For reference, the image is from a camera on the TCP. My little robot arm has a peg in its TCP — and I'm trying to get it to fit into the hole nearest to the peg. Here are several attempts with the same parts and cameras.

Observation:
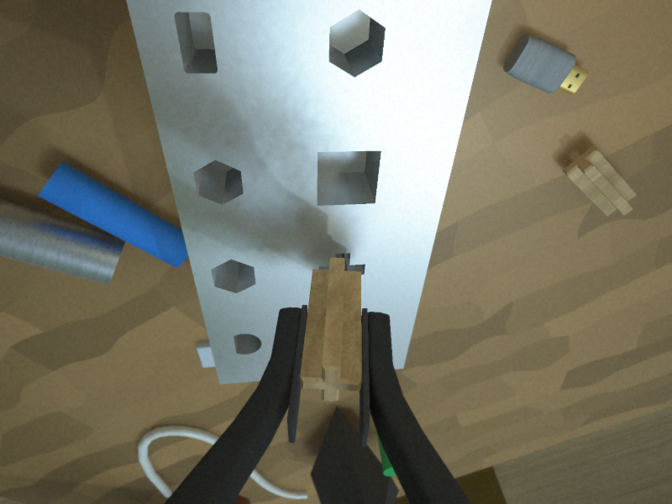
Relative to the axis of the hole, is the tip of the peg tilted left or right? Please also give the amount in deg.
Right, 9.2°
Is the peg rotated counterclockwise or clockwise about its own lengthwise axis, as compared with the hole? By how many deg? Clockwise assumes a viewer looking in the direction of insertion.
0.0°
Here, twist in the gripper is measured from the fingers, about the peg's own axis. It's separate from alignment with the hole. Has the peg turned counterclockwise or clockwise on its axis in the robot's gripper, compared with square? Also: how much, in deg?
0.0°
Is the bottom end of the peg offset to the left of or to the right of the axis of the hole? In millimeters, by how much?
Left, 1.9 mm
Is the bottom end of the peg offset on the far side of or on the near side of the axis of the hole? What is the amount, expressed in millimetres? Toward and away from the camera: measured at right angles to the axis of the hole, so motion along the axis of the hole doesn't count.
Near side, 4.5 mm
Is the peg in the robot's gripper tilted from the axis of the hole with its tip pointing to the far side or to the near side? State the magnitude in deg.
Far side, 1.5°
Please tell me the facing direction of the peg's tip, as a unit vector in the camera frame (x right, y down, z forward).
[0.04, -0.65, 0.76]

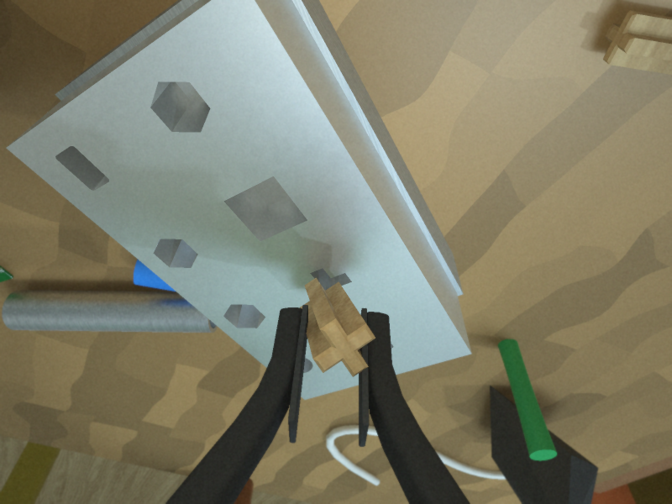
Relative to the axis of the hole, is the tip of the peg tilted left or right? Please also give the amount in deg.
Left, 8.9°
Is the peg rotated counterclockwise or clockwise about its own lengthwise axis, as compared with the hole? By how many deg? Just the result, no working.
Counterclockwise, 0.1°
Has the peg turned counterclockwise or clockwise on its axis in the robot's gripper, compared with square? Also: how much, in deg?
Counterclockwise, 35.2°
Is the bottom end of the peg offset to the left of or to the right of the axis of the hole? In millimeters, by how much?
Left, 1.7 mm
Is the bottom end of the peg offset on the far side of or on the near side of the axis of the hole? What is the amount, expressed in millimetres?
Far side, 0.9 mm
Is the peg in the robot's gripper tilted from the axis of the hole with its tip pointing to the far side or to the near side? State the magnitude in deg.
Far side, 31.9°
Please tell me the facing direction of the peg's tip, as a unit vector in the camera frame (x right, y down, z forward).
[-0.16, -0.19, 0.97]

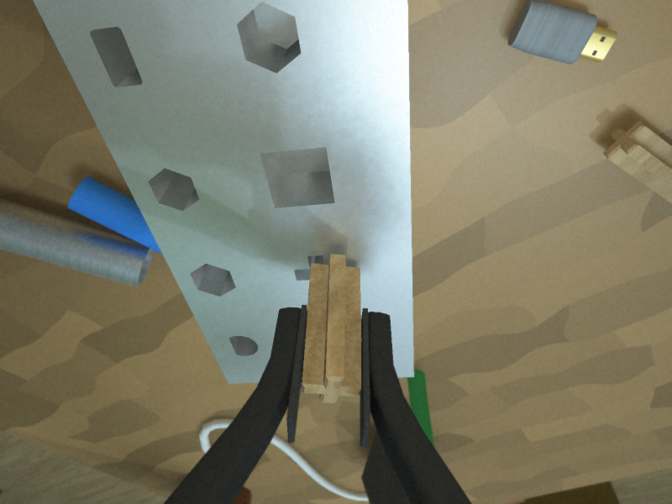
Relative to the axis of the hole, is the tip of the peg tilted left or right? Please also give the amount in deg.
Left, 1.5°
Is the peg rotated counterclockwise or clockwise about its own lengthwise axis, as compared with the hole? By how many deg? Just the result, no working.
Clockwise, 14.7°
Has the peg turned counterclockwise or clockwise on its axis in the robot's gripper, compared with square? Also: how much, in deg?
Clockwise, 5.4°
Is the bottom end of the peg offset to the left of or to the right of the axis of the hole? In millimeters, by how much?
Right, 5.2 mm
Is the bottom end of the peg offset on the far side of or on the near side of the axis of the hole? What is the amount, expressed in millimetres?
Near side, 4.3 mm
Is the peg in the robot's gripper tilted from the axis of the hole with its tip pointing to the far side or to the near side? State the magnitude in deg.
Near side, 8.1°
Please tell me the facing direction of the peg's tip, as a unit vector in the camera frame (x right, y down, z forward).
[0.02, -0.75, 0.66]

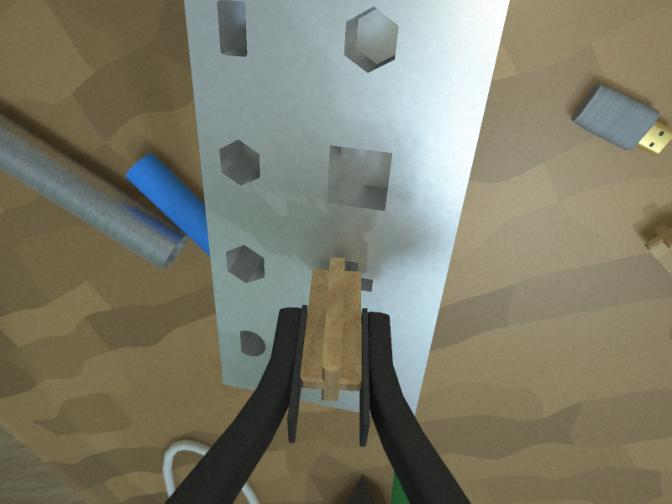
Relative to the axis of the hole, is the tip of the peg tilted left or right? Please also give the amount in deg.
Left, 11.9°
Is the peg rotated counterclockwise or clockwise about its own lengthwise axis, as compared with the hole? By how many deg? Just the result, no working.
Clockwise, 0.1°
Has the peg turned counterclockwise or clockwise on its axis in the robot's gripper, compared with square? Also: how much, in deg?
0.0°
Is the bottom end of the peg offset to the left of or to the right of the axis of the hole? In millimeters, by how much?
Left, 4.7 mm
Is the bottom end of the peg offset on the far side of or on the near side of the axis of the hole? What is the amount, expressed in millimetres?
Near side, 2.7 mm
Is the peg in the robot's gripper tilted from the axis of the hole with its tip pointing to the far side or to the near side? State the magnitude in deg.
Near side, 8.2°
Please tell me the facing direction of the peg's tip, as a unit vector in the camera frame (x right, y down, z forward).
[0.04, -0.65, 0.76]
